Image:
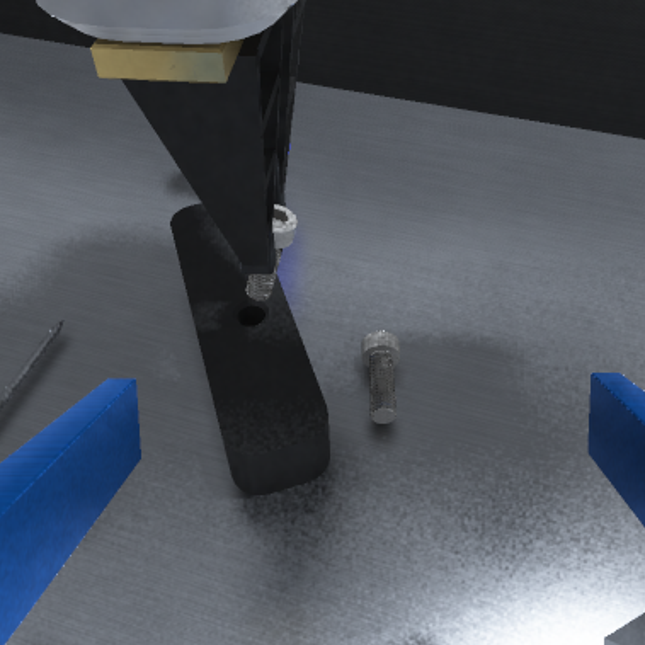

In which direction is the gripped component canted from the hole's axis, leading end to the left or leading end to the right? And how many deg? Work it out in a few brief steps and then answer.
Leading end at x=258, y=292
20 mm back along its center line: x=270, y=242
If it were straight, that would be at x=251, y=242
The difference has a component of 18.7 px to the right
At about 3.52 px/mm, that's 18.7 / 3.52 = 5.3 mm
Its back end leans asin(5.3 / 20) = 15° that way, so its leading end points to the left
Final answer: left, 15°
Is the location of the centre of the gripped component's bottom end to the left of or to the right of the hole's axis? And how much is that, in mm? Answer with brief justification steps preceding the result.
Leading end at x=258, y=292, hole at x=250, y=312
Gap along the axis ≈ 9.3 mm
Pushed straight in, it lands at x=261, y=313
Its miss has a component of 10.6 px to the right
Scale that way ≈ 3.23 px/mm
Offset = 10.6 / 3.23 = 3.3 mm
Final answer: right, 3.3 mm
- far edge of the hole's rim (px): x=249, y=303
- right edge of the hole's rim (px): x=264, y=310
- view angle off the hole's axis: 44°
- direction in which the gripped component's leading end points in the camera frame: [-0.26, 0.73, 0.63]
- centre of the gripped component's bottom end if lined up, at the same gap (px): x=247, y=292
